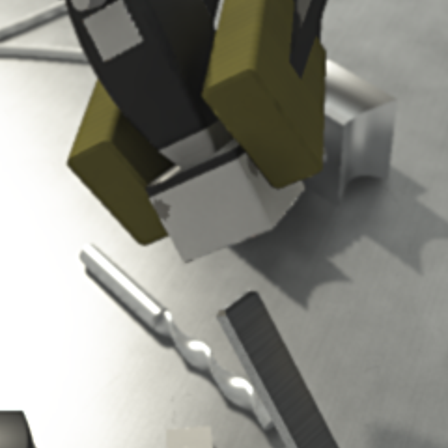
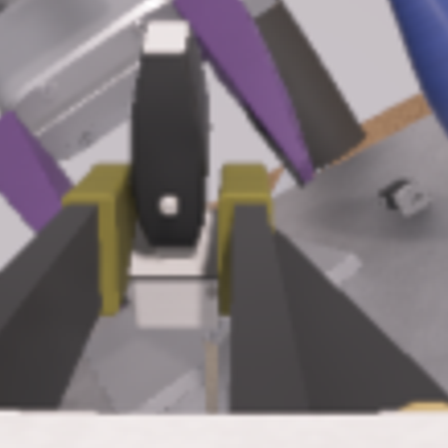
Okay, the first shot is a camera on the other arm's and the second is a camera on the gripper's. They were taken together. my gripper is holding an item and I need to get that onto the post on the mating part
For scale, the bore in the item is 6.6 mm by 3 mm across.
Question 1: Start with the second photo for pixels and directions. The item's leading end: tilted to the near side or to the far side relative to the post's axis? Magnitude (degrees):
Far side, 1°
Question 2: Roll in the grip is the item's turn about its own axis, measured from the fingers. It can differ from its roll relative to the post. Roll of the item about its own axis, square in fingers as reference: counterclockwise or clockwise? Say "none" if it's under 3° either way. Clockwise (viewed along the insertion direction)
none
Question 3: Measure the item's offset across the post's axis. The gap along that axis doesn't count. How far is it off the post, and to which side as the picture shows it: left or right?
6.4 mm to the left
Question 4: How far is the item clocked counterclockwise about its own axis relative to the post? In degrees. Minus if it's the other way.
31
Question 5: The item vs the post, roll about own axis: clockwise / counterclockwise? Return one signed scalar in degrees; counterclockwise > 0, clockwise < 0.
31
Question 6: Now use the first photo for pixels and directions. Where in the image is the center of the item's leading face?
x=246, y=225
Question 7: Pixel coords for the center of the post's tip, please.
x=234, y=300
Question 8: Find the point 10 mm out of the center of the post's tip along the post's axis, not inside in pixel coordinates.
x=200, y=235
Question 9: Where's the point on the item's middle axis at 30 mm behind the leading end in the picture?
x=141, y=16
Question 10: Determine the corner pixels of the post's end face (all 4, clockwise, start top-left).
x=219, y=309, x=244, y=291, x=250, y=290, x=224, y=309
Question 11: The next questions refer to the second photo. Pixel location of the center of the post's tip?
x=220, y=329
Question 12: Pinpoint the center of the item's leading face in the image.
x=180, y=292
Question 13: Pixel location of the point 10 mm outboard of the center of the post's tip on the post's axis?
x=219, y=283
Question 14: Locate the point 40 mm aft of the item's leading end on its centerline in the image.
x=167, y=70
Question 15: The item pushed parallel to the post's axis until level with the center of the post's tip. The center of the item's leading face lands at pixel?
x=182, y=331
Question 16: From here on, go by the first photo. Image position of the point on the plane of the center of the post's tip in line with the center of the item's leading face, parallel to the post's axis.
x=276, y=283
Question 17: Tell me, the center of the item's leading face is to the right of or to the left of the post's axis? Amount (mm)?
Right, 6.0 mm
